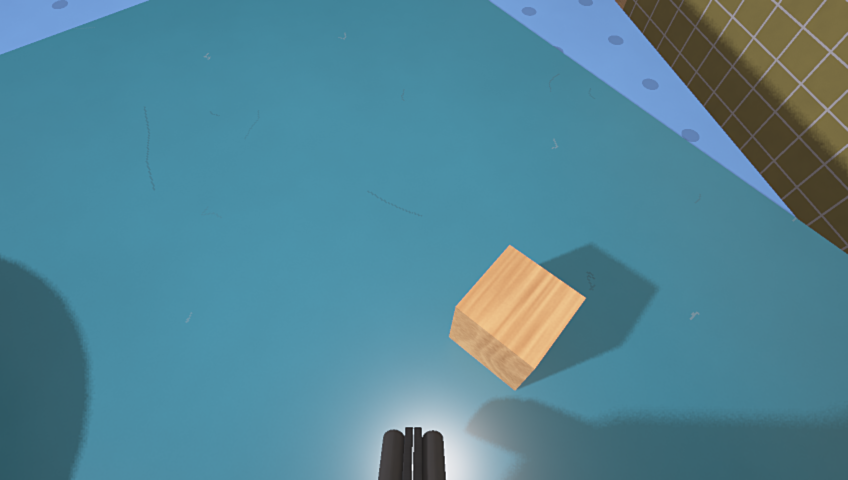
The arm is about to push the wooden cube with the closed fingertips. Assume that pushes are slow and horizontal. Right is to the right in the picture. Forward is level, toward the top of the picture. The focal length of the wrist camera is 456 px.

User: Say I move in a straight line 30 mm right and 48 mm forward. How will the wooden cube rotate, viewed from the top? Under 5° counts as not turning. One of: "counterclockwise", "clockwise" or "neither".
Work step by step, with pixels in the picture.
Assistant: The push goes from (413, 441) to (496, 299).
In the picture, it goes mostly up.
The center of mass is at (512, 318). Projected to the push's height, it's at (516, 312).
The push's line passes left of the center of mass.
Pushing up, left of the center of mass, turns it clockwise.
Answer: clockwise

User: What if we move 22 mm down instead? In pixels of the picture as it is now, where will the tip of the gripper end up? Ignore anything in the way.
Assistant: (413, 449)
